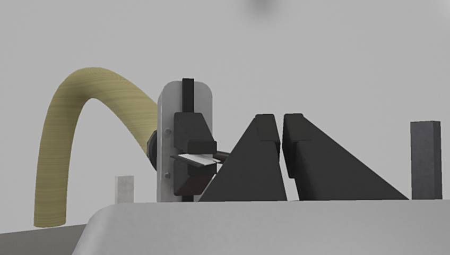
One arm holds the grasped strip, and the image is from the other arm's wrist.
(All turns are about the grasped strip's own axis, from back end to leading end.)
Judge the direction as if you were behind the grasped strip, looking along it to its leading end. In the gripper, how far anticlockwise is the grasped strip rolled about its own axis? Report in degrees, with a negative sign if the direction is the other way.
18
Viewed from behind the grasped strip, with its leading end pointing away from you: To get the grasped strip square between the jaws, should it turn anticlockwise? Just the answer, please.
No
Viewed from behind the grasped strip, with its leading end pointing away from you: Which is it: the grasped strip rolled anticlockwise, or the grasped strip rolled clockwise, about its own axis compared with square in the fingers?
Anticlockwise
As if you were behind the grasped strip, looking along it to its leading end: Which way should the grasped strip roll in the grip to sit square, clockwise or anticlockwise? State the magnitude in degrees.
Clockwise, 18 degrees
